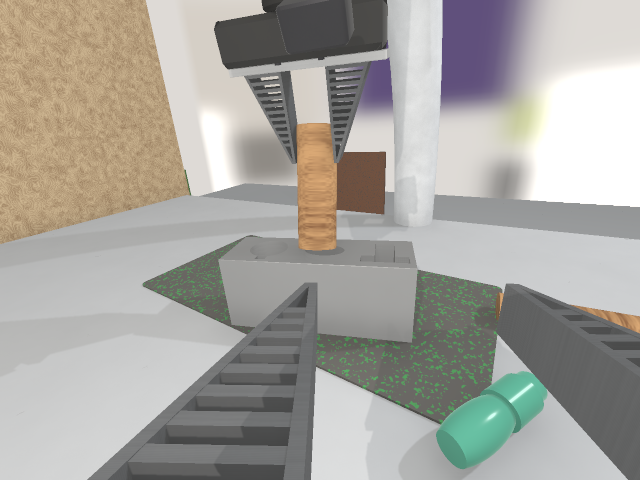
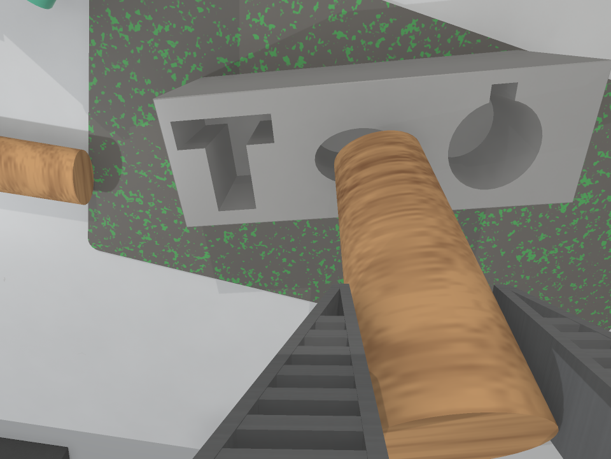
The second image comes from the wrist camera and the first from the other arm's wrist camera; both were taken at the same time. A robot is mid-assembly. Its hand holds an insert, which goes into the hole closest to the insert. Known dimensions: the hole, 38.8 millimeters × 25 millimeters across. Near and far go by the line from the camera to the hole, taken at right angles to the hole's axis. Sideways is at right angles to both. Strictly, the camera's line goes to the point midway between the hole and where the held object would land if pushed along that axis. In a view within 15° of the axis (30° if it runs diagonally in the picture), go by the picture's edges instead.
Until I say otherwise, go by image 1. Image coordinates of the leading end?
(317, 247)

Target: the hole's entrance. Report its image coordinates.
(324, 250)

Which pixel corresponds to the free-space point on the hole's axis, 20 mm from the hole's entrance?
(323, 230)

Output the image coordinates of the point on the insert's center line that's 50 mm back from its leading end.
(317, 195)

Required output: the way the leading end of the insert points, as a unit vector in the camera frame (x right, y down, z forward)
[0.00, 0.98, 0.20]

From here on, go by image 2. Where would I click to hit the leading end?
(376, 157)

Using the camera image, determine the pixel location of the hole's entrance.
(359, 157)

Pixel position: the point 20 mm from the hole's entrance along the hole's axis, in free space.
(364, 173)

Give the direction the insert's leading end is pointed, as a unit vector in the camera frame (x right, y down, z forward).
[0.02, -0.63, 0.77]

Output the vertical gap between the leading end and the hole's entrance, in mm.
2.4 mm

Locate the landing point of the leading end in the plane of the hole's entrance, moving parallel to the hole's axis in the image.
(375, 155)

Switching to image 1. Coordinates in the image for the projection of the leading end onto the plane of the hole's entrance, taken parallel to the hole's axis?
(317, 249)

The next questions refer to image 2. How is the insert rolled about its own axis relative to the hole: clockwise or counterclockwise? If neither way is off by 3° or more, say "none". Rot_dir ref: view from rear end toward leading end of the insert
counterclockwise

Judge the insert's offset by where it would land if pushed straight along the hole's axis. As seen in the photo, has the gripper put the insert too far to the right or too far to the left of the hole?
It has put it too far to the right.

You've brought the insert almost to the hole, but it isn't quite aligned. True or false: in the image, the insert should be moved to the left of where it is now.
True

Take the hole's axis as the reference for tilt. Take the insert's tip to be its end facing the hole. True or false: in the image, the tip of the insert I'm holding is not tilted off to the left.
True

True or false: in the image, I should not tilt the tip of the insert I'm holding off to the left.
False

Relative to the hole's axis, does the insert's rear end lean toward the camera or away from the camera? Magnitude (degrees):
away, 10°

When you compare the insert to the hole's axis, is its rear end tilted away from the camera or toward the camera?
away

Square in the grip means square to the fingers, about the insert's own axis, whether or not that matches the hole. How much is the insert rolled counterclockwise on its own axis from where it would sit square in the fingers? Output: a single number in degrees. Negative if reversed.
16

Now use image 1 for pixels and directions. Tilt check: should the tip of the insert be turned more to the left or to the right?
right

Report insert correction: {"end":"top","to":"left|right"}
{"end":"top","to":"left"}
